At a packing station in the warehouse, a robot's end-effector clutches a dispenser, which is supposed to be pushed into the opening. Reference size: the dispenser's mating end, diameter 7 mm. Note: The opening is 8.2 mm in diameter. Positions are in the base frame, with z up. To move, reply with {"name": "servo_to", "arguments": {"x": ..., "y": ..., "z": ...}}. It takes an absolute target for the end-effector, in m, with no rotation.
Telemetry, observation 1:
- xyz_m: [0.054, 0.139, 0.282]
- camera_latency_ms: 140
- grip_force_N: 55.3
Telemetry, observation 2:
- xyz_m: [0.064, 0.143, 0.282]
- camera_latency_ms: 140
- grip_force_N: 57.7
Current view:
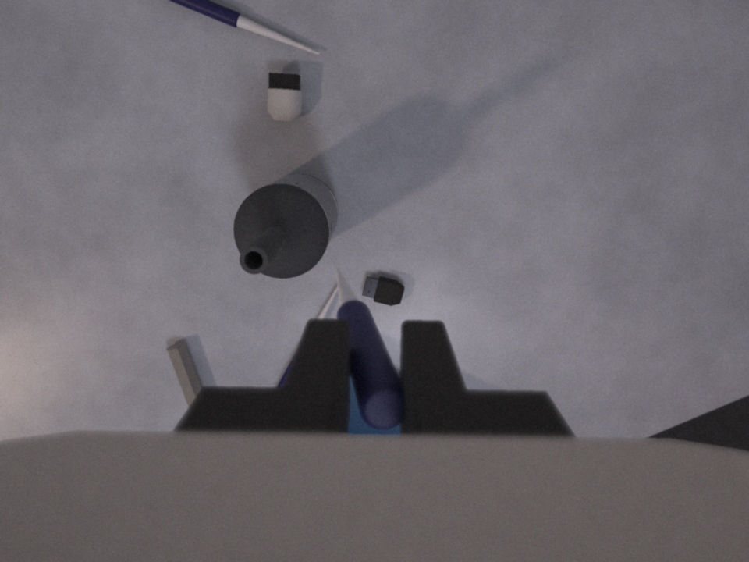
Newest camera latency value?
140 ms
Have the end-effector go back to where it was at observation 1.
{"name": "servo_to", "arguments": {"x": 0.054, "y": 0.139, "z": 0.282}}
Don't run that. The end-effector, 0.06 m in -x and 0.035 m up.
{"name": "servo_to", "arguments": {"x": 0.004, "y": 0.143, "z": 0.317}}
